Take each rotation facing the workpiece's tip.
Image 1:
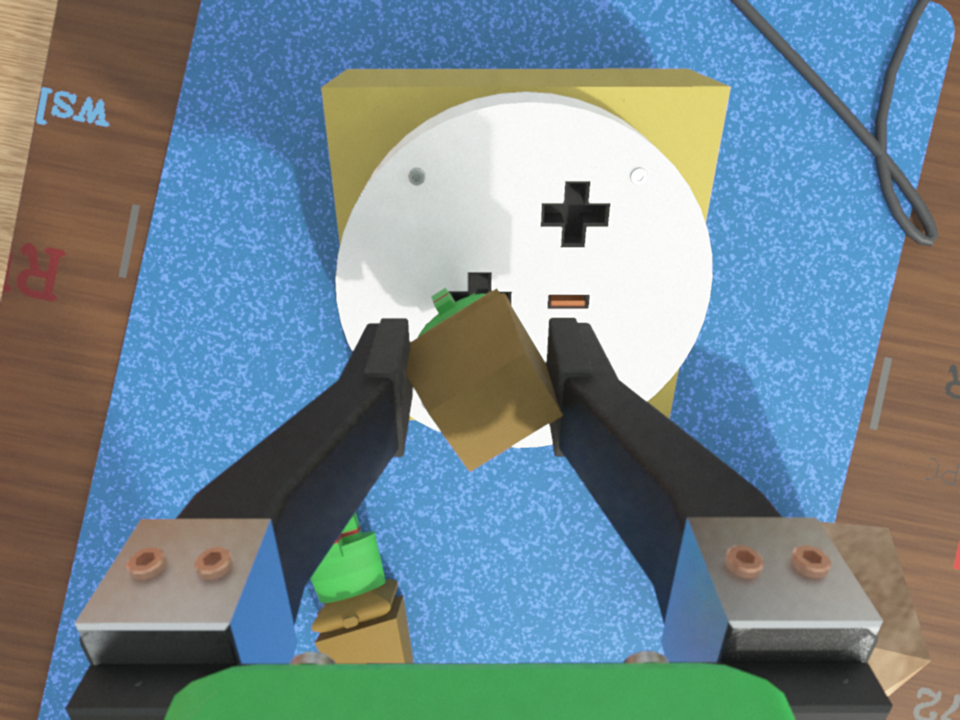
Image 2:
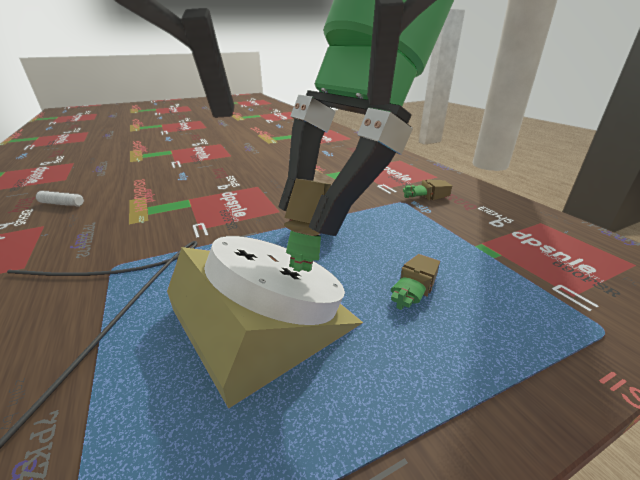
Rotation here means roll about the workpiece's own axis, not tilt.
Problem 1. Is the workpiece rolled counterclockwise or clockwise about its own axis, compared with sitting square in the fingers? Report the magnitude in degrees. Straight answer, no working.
Clockwise, 30.5°
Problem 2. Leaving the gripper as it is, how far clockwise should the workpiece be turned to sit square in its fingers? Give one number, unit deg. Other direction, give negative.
-30.5
